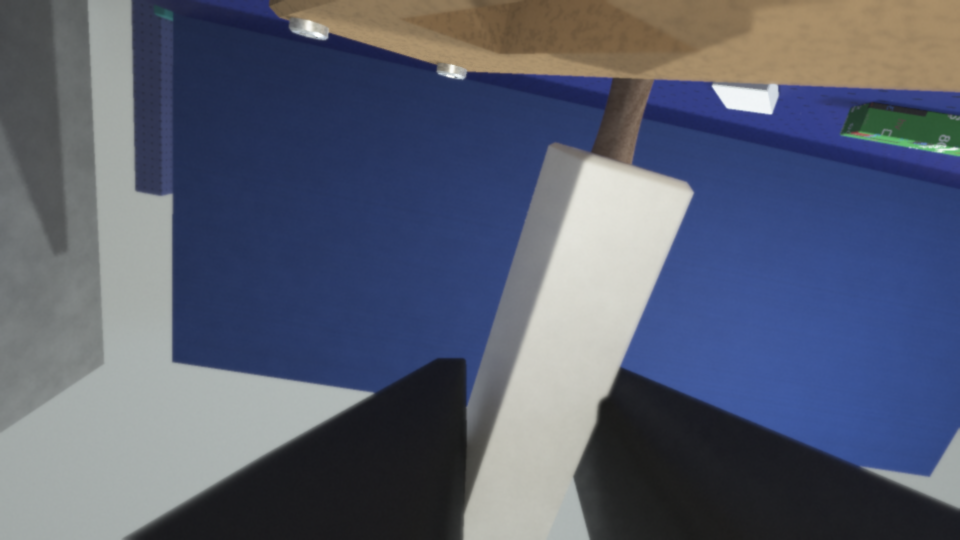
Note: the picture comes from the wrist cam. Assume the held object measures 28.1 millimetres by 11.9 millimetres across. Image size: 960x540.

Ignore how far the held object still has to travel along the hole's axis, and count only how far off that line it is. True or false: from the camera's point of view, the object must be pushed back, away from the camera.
False
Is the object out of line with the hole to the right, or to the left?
right
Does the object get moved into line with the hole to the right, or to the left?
left
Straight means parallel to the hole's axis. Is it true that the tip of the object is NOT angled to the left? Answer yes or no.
yes
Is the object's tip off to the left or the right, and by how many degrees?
The right, 4°
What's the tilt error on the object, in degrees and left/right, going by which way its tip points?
4° right
